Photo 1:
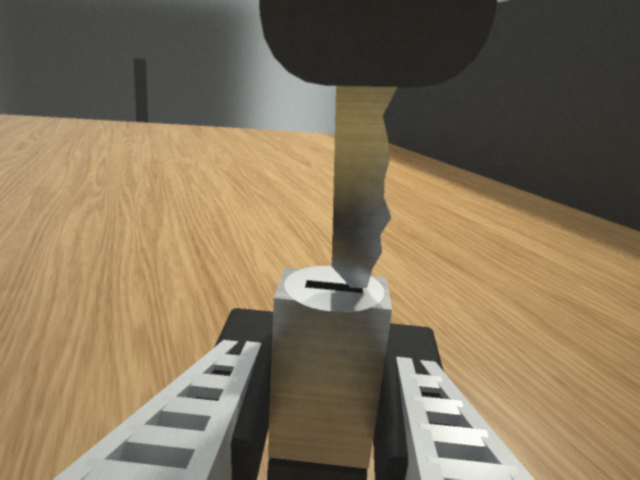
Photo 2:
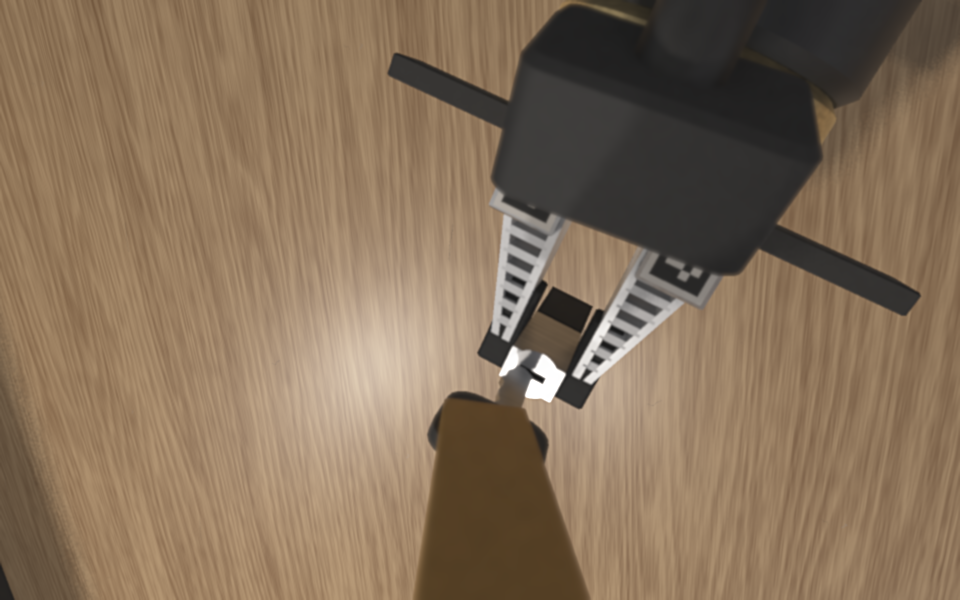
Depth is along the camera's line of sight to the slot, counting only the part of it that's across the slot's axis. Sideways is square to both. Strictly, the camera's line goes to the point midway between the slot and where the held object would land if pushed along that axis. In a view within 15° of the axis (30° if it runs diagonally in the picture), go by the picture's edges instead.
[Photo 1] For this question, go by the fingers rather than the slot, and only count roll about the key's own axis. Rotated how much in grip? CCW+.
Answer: -13°

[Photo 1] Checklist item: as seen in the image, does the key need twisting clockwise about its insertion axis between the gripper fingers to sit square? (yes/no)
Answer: No

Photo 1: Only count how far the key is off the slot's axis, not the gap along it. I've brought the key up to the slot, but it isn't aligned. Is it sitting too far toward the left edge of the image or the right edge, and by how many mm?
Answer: The right edge, 3.2 mm

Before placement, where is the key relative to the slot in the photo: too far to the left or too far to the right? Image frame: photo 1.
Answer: It's too far to the right.

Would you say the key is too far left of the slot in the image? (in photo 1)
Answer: No

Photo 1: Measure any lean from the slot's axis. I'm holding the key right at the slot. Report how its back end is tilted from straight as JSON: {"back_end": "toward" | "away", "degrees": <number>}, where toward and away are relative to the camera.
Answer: {"back_end": "toward", "degrees": 7}

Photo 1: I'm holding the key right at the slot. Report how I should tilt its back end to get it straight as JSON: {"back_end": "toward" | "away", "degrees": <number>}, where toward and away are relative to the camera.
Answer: {"back_end": "away", "degrees": 7}

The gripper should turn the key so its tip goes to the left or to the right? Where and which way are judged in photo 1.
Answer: So the tip goes to the left.

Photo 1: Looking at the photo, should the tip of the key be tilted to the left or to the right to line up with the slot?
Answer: To the left.

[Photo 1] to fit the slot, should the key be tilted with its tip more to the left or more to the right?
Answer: left
